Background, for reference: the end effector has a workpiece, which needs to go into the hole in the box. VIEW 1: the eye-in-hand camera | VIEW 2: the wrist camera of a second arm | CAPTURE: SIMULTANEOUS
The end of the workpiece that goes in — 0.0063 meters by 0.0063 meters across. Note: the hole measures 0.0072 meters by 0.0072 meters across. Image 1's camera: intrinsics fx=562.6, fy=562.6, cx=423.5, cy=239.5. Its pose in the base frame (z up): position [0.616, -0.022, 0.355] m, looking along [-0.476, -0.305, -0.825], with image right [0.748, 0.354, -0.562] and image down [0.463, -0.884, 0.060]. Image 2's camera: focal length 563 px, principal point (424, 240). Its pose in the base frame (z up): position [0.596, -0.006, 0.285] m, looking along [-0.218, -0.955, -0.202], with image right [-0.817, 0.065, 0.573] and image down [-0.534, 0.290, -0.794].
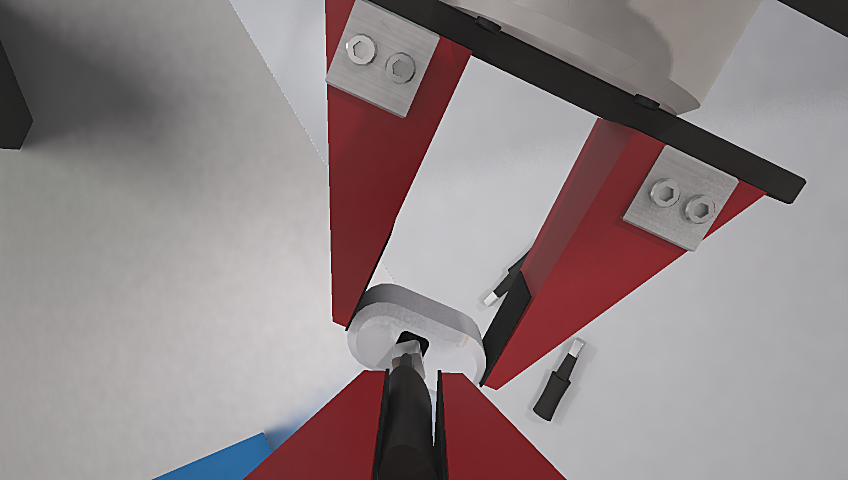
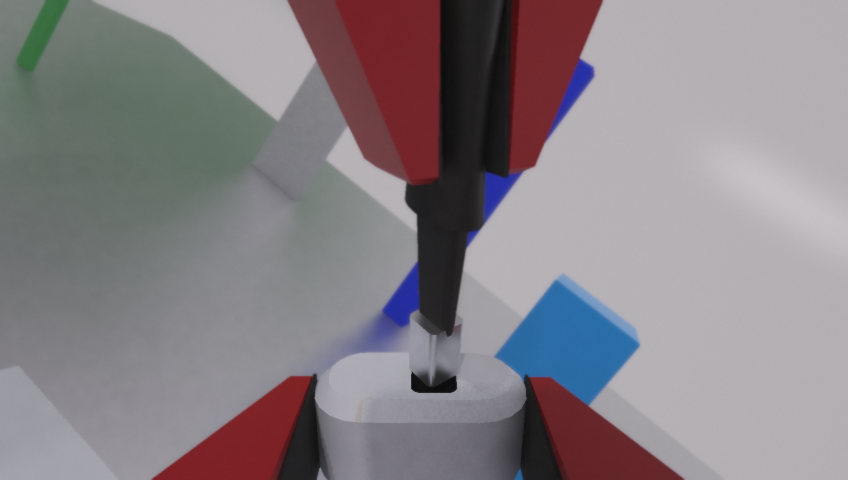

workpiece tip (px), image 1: (408, 354)
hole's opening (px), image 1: (410, 348)
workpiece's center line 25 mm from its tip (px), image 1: (409, 394)
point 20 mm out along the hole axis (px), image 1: (407, 392)
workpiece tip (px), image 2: (433, 370)
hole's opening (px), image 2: (433, 379)
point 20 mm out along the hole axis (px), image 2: (435, 263)
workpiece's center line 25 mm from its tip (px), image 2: (441, 235)
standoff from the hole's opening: 0.7 mm
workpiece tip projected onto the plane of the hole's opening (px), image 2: (433, 373)
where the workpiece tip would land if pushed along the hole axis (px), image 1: (408, 353)
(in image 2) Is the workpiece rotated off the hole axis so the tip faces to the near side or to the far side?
far side
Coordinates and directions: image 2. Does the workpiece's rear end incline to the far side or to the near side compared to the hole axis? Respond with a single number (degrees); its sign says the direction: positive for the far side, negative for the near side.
-9
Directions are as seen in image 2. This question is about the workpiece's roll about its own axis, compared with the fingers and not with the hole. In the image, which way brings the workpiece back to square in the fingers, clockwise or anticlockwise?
clockwise
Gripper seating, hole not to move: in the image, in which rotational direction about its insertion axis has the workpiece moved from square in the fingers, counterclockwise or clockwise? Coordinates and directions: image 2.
Counterclockwise
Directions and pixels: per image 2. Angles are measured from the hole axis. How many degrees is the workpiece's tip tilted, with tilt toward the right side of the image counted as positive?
-2°
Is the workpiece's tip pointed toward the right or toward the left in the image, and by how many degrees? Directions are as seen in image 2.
Toward the left, 2°
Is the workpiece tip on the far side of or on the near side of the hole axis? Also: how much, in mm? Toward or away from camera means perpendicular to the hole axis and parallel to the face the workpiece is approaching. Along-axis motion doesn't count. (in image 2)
1.4 mm to the far side
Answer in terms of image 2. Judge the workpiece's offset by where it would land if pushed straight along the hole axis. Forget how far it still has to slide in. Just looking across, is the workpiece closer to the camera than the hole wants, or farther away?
farther away
